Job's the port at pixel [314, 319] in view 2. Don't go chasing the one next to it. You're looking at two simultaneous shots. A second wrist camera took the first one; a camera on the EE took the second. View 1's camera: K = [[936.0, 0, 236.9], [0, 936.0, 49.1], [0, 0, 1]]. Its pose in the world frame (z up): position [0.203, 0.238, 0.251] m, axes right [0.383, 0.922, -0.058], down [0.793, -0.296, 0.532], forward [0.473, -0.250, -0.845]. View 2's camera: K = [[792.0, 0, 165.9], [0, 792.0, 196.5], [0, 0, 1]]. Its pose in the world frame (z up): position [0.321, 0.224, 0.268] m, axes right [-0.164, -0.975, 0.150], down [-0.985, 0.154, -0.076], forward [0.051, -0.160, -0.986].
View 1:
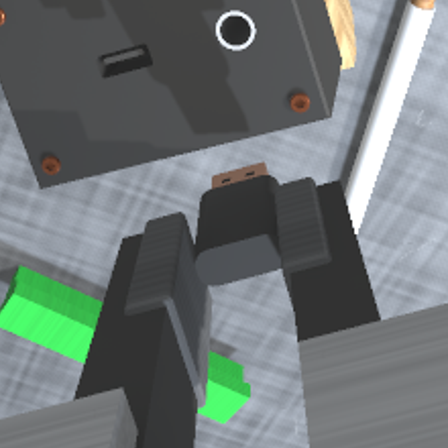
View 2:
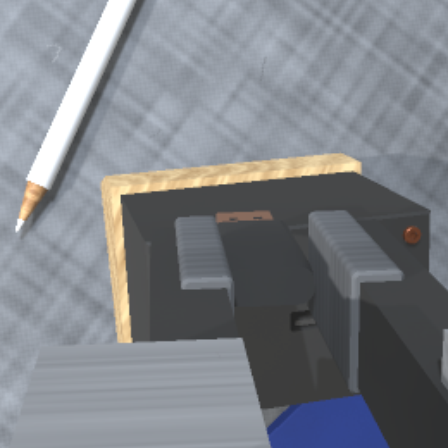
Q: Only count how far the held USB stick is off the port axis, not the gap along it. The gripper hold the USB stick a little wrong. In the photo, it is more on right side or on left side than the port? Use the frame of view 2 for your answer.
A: Left side
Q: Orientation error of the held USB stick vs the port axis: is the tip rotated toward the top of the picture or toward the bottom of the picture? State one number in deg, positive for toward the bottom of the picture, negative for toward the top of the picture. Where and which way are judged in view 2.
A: 0
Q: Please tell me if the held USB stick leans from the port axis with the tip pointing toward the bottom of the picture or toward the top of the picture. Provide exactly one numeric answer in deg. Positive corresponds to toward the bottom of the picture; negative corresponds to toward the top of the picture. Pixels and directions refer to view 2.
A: 0
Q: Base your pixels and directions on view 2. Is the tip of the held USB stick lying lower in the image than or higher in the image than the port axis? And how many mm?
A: higher, 29.0 mm
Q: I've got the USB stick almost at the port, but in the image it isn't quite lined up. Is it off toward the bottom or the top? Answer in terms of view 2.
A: top
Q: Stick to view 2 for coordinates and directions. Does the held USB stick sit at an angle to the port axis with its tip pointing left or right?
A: right
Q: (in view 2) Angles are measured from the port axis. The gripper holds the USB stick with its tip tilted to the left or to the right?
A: The tip is tilted to the right.
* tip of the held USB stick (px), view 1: (241, 177)
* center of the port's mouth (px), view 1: (124, 61)
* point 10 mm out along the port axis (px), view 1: (111, 73)
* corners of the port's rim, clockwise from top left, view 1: (94, 57), (146, 43), (153, 65), (102, 79)
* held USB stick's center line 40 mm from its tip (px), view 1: (241, 256)
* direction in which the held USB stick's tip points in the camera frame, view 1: [0.00, -0.21, 0.98]
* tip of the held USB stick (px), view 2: (242, 221)
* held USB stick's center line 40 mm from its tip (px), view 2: (267, 283)
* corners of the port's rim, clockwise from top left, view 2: (290, 312), (339, 306), (339, 325), (290, 332)
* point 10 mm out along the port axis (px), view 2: (329, 335)
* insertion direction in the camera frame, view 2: [-0.18, -0.24, 0.96]
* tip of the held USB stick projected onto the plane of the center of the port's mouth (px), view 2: (233, 211)
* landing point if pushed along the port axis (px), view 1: (247, 162)
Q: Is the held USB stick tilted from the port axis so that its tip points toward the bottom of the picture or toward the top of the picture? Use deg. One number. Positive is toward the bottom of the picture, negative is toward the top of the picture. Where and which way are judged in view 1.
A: 3
